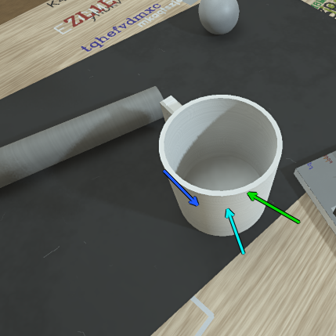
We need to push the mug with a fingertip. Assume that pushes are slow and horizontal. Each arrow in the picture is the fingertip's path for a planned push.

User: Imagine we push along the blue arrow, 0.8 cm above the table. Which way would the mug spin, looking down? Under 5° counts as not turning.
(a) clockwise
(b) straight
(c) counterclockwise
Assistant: c
